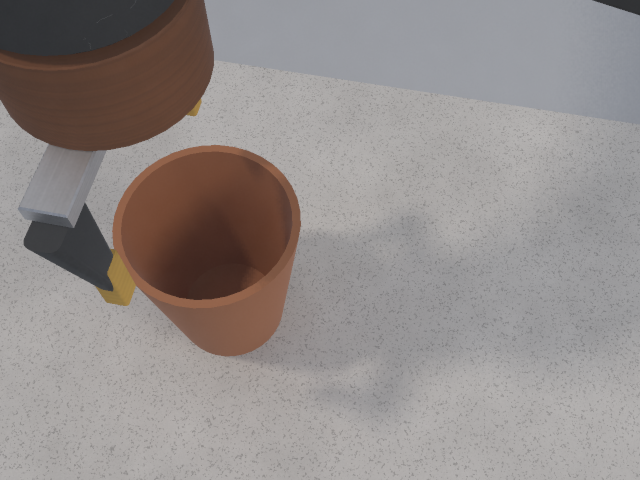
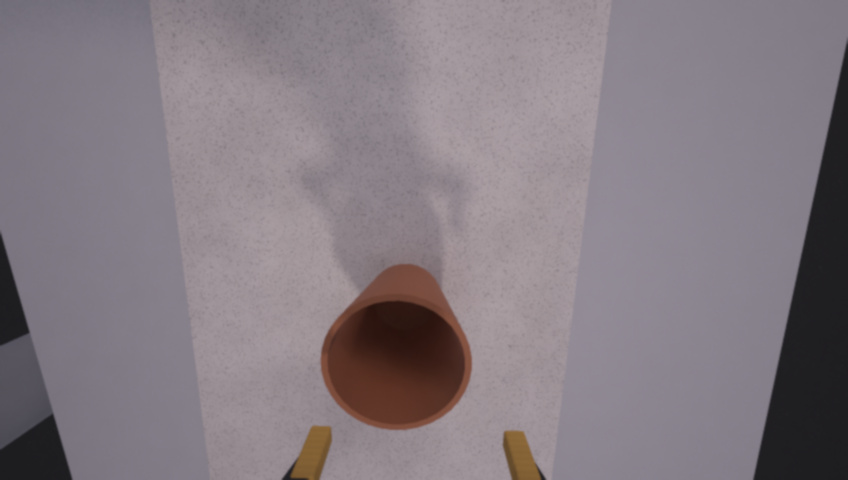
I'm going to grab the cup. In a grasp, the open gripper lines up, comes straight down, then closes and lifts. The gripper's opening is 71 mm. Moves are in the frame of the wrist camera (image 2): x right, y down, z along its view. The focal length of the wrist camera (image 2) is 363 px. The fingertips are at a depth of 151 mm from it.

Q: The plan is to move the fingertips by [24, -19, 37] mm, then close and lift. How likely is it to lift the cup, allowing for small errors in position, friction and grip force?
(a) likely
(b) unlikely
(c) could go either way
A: c
